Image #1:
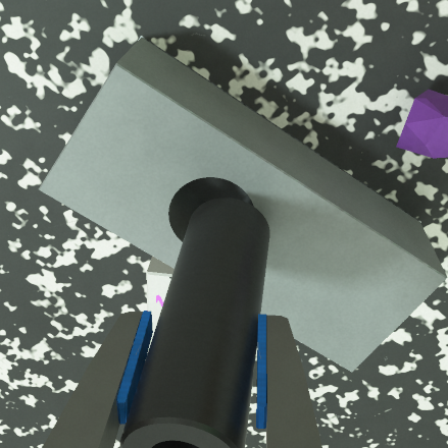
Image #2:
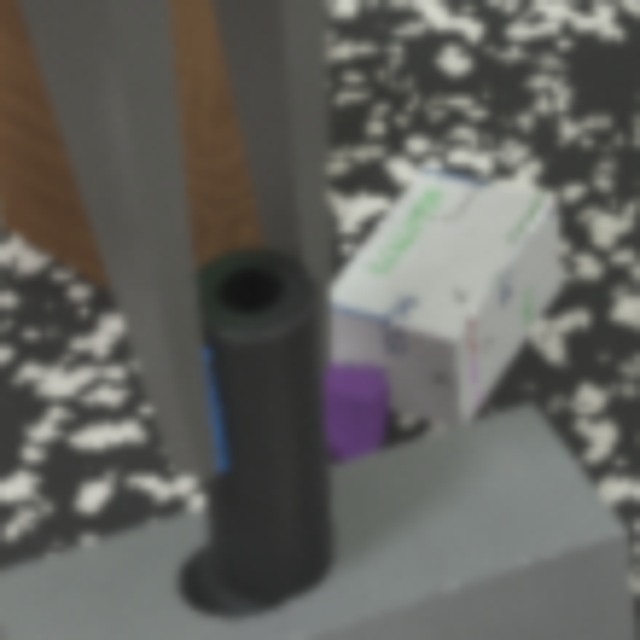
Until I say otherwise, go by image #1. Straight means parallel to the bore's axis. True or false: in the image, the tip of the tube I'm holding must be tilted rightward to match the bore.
False
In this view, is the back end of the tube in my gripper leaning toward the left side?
Yes
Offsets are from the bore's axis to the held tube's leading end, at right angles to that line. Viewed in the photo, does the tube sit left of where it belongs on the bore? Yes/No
No
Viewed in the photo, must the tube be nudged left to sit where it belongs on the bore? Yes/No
Yes
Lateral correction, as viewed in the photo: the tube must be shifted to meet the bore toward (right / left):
Left
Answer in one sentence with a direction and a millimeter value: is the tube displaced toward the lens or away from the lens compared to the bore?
It is displaced 2 mm away from the lens.
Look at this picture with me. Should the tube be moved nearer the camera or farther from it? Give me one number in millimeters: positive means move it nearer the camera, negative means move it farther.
+2 mm
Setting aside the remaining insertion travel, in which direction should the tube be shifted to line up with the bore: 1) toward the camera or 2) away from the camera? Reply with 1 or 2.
1
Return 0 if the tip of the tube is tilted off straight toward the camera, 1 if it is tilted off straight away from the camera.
0
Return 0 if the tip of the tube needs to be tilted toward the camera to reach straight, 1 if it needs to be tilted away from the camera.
1
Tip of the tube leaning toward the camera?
Yes
